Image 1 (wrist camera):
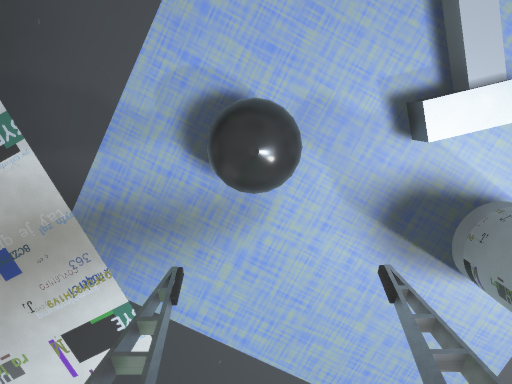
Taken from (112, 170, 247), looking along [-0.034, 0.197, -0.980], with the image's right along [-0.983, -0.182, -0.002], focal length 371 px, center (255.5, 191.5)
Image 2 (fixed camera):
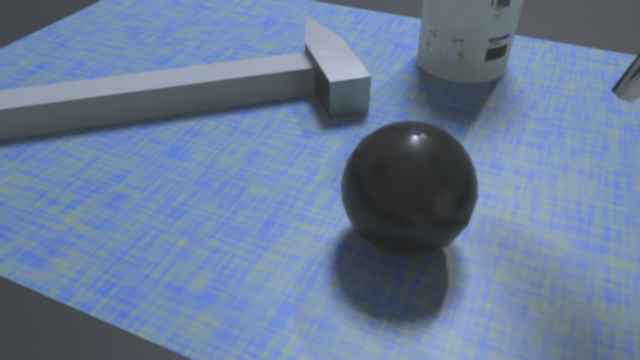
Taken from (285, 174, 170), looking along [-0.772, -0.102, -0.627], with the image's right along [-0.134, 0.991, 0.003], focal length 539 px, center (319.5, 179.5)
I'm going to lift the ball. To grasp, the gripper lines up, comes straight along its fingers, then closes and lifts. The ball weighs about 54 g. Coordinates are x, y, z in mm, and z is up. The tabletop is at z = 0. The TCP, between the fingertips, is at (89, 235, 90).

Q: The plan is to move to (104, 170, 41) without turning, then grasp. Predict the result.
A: It slips out as the fingers close.

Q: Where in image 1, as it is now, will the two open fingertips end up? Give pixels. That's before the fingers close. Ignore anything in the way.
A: (189, 119) and (350, 117)

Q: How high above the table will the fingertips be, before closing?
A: 41 mm

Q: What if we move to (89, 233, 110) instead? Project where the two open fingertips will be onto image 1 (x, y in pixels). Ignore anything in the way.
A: (174, 285) and (395, 283)

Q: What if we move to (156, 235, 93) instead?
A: (29, 247) and (230, 245)

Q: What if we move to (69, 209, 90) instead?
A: (235, 222) and (435, 220)

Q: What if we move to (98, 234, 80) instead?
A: (169, 256) and (354, 254)

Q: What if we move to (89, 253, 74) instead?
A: (184, 290) and (359, 288)

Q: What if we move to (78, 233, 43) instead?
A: (218, 237) and (371, 235)
